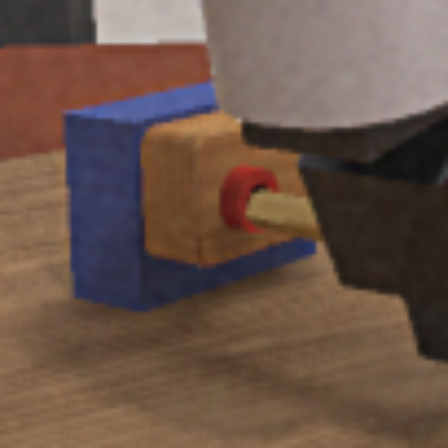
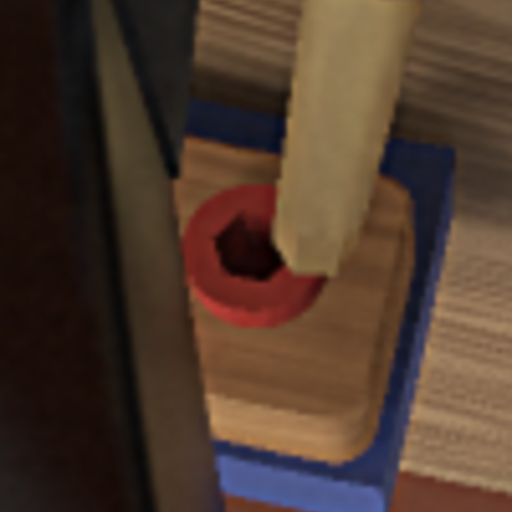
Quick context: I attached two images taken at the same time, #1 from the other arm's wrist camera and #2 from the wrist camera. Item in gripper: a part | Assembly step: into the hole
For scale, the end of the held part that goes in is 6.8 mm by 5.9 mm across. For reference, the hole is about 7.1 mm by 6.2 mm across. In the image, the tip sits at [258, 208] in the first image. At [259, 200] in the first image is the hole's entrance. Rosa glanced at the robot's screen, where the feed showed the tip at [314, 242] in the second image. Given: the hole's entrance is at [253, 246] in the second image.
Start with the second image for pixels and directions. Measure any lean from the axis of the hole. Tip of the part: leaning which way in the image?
Left
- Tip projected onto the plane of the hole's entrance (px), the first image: [239, 205]
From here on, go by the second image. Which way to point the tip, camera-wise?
Toward the camera.
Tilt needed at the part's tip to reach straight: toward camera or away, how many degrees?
Toward, 3°
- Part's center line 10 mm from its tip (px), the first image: [296, 217]
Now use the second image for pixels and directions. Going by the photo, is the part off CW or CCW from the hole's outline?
It's off 11° CCW.
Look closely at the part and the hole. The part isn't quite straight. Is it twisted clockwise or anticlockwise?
anticlockwise
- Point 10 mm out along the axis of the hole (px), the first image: [301, 207]
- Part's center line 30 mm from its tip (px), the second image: [345, 86]
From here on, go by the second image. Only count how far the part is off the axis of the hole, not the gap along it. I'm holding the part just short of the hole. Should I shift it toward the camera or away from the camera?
I should shift it away from the camera.
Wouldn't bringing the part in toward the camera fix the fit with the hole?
No
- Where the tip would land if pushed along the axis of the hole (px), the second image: [317, 261]
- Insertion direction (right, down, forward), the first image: [-0.74, -0.12, 0.66]
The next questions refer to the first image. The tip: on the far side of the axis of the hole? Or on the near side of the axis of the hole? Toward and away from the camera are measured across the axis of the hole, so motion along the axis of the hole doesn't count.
Near side
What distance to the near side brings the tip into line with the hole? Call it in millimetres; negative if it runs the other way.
-5.4
